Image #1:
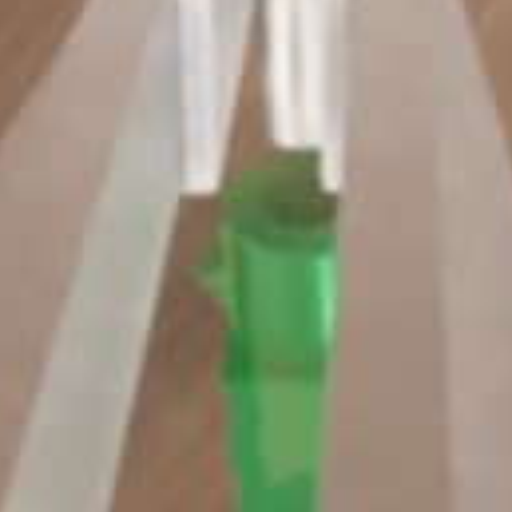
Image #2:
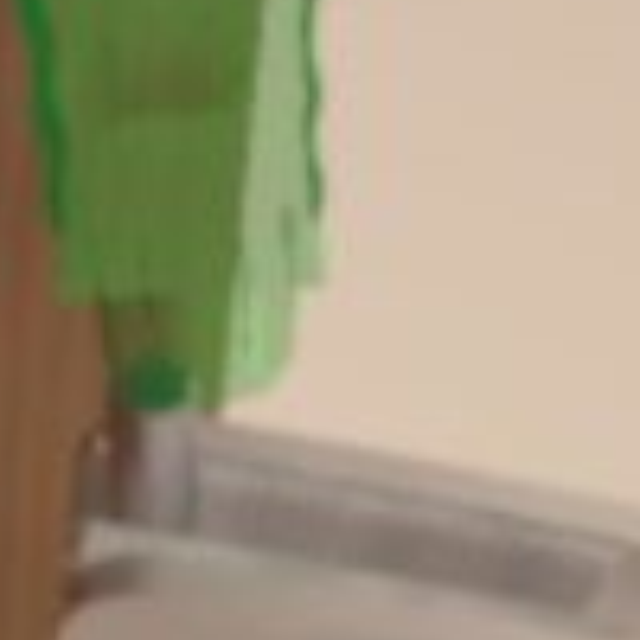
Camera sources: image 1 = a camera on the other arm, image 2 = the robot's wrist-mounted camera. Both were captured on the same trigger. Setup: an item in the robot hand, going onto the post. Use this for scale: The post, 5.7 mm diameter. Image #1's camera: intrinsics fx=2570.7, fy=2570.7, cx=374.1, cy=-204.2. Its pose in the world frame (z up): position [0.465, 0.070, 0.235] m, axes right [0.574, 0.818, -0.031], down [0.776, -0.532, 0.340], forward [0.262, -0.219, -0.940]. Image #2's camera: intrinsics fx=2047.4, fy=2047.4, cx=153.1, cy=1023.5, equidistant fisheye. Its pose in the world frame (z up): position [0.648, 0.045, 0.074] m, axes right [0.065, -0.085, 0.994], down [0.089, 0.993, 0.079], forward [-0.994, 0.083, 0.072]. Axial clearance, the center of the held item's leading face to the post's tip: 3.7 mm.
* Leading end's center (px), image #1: (305, 199)
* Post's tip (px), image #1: (305, 129)
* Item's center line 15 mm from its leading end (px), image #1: (318, 368)
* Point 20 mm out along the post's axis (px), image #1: (318, 368)
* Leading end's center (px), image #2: (199, 344)
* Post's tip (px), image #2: (151, 386)
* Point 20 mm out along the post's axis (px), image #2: (151, 127)
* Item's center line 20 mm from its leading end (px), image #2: (177, 76)
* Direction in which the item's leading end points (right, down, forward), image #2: [0.07, 0.47, 0.88]
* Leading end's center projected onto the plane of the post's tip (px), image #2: (198, 388)
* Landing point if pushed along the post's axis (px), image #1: (303, 153)
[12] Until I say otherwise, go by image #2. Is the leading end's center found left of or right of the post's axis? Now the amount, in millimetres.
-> Right, 2.9 mm
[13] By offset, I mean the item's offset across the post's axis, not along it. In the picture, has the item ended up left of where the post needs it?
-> No
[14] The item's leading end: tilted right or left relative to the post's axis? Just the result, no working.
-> Right
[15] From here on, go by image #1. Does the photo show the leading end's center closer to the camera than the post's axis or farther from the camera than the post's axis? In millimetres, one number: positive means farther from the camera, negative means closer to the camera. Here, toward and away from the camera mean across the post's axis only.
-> -2.8
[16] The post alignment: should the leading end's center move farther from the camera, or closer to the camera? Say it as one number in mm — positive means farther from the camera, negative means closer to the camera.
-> 2.8
